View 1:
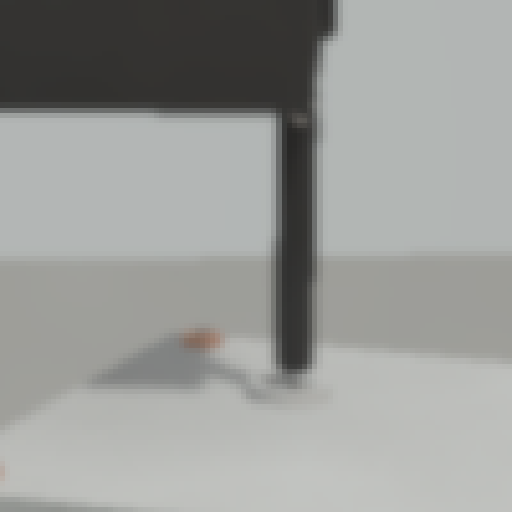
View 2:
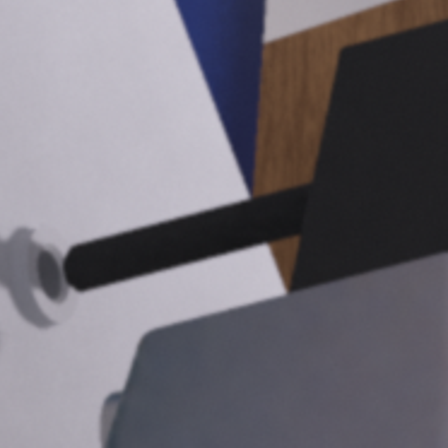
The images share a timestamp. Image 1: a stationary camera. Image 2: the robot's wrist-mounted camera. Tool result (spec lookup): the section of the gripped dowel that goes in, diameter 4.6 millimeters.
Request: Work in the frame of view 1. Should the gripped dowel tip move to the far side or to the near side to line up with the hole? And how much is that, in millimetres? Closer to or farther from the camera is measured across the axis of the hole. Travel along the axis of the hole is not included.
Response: 0.5 mm to the far side
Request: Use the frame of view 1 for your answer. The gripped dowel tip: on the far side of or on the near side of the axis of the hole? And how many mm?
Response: 0.5 mm to the near side
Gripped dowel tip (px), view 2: [70, 270]
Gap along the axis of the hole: 1.4 mm
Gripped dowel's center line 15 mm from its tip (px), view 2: [216, 232]
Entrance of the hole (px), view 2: [53, 273]
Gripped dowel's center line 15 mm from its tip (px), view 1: [296, 240]
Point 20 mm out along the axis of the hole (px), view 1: [293, 205]
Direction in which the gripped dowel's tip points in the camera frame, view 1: [0.01, 0.98, 0.22]
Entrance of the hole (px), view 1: [290, 382]
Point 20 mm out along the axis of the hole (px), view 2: [244, 211]
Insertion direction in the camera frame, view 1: [0.00, 0.99, 0.16]
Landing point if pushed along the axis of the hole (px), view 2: [57, 274]
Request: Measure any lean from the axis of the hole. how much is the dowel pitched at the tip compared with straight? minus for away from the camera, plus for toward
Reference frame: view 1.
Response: -4°
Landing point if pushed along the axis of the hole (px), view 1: [293, 383]
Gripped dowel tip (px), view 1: [293, 371]
